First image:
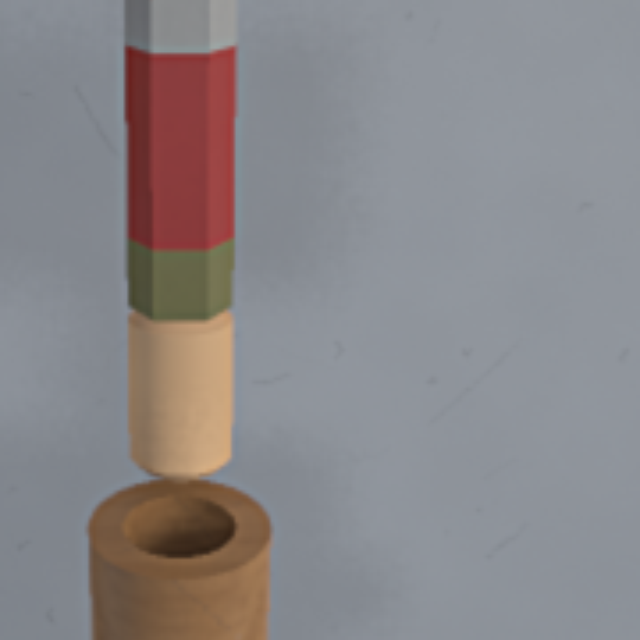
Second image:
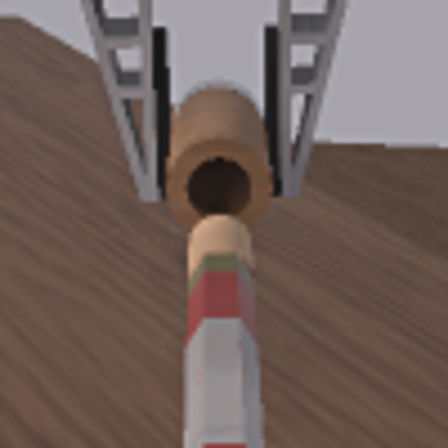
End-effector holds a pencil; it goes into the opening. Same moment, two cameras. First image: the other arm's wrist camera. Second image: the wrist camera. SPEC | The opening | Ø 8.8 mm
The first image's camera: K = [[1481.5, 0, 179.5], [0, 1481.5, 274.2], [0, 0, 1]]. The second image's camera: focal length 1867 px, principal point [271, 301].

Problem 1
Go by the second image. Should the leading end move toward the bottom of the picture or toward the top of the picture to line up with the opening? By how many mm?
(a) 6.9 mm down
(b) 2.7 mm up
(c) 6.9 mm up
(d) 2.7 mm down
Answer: c

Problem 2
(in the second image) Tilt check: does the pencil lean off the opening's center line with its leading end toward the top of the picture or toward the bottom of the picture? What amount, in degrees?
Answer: 6 degrees up

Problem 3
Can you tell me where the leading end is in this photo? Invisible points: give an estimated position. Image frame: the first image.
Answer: [180, 464]

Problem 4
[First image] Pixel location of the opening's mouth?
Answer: [179, 526]

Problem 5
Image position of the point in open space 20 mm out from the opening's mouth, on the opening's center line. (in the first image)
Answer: [179, 290]

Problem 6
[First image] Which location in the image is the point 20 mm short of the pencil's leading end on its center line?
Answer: [180, 227]

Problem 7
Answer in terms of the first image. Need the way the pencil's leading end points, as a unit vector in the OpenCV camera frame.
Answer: [0.00, 0.95, 0.30]

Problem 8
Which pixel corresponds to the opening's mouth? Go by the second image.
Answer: [219, 189]

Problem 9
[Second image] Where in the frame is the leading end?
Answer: [220, 241]

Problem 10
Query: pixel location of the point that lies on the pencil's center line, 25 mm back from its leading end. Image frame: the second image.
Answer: [221, 315]

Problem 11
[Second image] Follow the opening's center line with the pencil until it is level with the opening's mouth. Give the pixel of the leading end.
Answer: [220, 238]

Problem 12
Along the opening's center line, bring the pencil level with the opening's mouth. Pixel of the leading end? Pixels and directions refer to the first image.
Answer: [180, 479]
